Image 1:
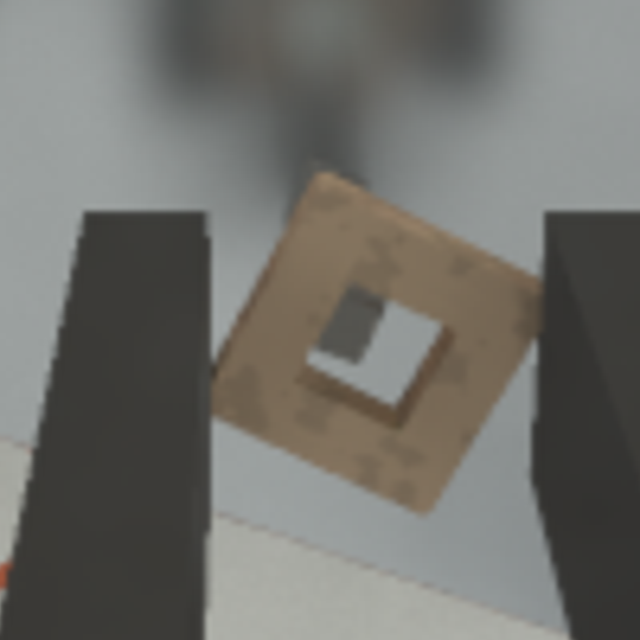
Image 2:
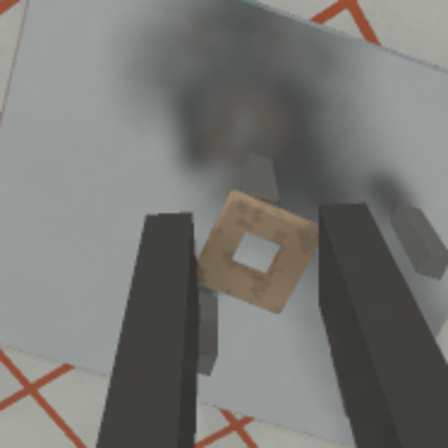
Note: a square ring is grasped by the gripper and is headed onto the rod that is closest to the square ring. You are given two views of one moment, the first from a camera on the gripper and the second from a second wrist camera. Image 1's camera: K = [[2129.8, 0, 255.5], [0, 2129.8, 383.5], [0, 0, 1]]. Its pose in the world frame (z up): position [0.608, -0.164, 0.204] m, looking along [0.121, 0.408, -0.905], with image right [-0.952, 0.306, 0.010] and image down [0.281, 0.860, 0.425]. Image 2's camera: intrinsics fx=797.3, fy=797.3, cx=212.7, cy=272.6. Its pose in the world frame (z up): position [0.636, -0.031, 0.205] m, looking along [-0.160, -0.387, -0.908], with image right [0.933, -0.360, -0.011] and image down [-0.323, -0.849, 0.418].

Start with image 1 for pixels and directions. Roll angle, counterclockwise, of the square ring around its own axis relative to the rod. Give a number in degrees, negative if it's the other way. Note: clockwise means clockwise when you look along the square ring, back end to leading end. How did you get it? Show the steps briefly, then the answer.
Across its leading end, its midline runs from (257, 277) to (483, 387)
Matched to the rod, that would run from (252, 287) to (489, 377)
So it's rolled about 5° clockwise
=> -5
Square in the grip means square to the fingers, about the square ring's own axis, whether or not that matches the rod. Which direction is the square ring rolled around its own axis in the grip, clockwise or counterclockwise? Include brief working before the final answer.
Across its leading end, its midline runs from (257, 277) to (483, 387)
Square in the fingers, that would run from (243, 333) to (500, 333)
So it's rolled about 27° clockwise
=> Clockwise
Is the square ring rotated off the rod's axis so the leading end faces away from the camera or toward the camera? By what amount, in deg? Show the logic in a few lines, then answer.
Leading end at (372, 333)
10 mm back along its center line: (378, 379)
If it were straight, that would be at (379, 386)
The difference has a component of 6.7 px toward the camera
At about 11.87 px/mm, that's 6.7 / 11.87 = 0.6 mm
Its back end leans asin(0.6 / 10) = 3° that way, so its leading end points away from the camera
=> Away, 3°
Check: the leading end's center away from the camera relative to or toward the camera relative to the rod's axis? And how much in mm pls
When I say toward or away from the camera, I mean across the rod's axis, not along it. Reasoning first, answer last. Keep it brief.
Image 1: leading end at (372, 333), rod at (340, 326)
Image 2: leading end at (255, 247), rod at (261, 209)
Let g be the gap along the axis, d the offset away from image 1's camera, and s the offset to the right in image 1
s ≈ 2.5 mm
In image 1 it looks 0.8 mm out along the axis: 0.4 g + 0.91 d - 0.02 s = 0.8
In image 2 it looks 7.8 mm out along the axis: 0.35 g - 0.94 d + 0.05 s = 7.8
Solving: g = 11.2 mm, d = -4.0 mm
=> Toward, 4.0 mm
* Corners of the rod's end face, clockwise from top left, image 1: (324, 290), (379, 311), (356, 361), (301, 341)
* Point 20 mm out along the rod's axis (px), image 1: (352, 429)
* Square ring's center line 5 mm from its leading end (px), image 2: (256, 257)
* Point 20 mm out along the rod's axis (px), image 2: (266, 243)
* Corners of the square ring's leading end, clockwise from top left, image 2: (231, 187), (320, 225), (277, 302), (192, 269)
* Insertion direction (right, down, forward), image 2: [0.01, -0.42, 0.91]
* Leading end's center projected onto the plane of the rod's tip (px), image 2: (253, 228)
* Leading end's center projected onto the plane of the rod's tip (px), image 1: (364, 279)
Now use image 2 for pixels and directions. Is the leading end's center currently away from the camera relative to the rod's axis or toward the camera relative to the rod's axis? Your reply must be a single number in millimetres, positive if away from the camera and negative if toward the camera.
+4.2
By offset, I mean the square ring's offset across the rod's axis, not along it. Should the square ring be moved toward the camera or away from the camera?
toward the camera
